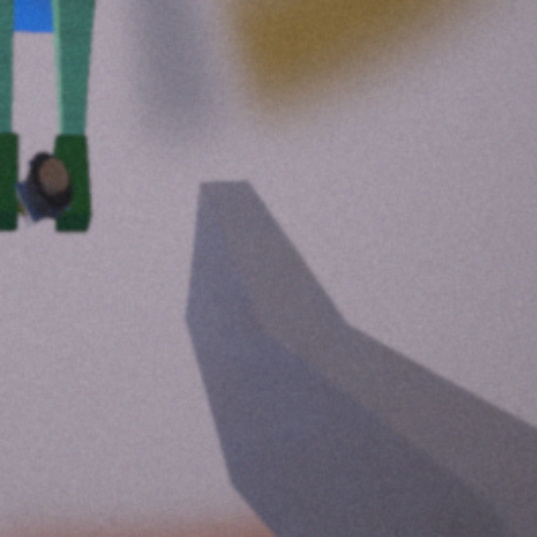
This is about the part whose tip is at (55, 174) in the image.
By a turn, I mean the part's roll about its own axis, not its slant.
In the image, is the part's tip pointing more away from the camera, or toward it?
Toward
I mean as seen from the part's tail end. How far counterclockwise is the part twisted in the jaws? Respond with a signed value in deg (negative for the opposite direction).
-27
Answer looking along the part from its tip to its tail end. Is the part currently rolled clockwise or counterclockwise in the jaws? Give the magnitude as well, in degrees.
Counterclockwise, 27°
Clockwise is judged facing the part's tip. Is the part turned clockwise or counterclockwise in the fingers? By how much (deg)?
Counterclockwise, 27°
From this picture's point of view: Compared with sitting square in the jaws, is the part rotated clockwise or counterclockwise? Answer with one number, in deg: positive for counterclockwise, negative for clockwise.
+27
